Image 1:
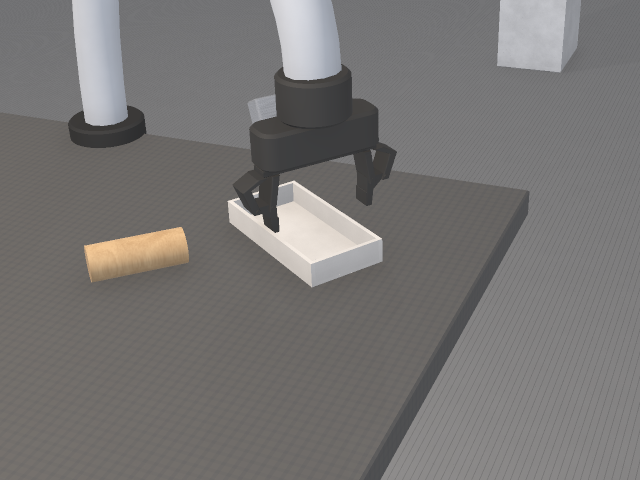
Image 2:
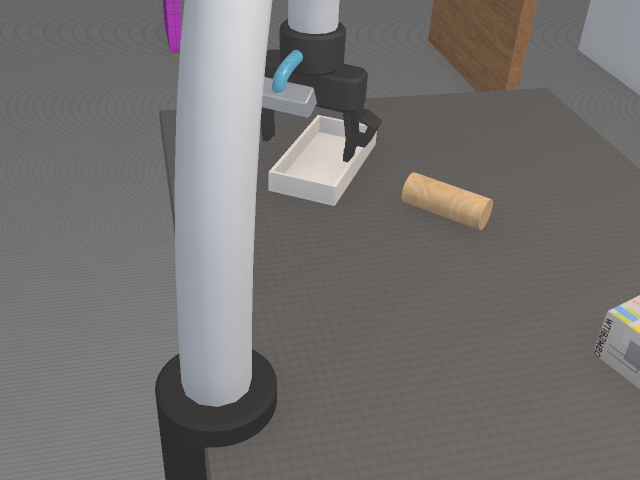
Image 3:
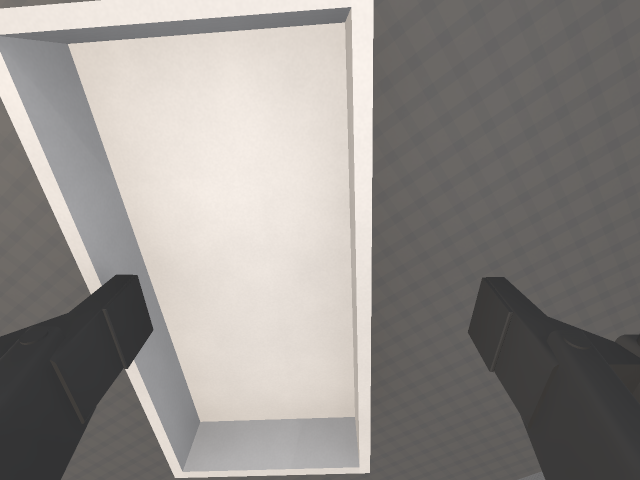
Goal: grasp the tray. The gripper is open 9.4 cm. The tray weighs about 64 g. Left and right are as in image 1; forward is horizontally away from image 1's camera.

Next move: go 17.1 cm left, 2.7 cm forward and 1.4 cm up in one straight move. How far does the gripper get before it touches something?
About 0.1 cm
